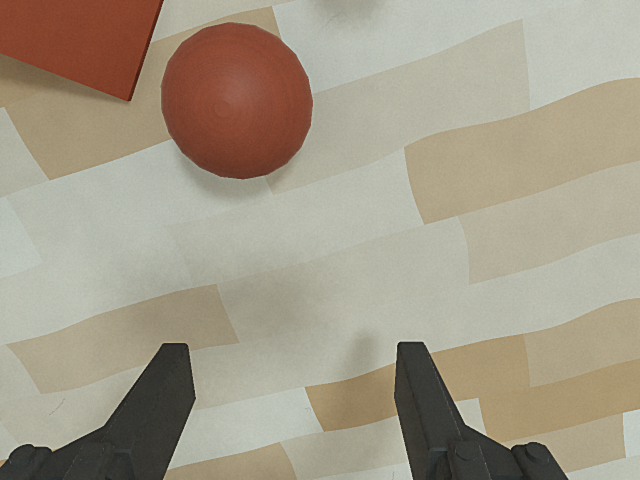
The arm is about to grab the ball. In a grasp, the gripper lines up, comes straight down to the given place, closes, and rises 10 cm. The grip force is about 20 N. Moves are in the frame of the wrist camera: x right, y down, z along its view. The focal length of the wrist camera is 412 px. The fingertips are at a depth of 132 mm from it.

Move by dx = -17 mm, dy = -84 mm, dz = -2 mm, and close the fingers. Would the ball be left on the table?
No.

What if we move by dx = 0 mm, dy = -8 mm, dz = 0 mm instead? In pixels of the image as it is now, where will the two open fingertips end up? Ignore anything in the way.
[193, 345] and [396, 344]
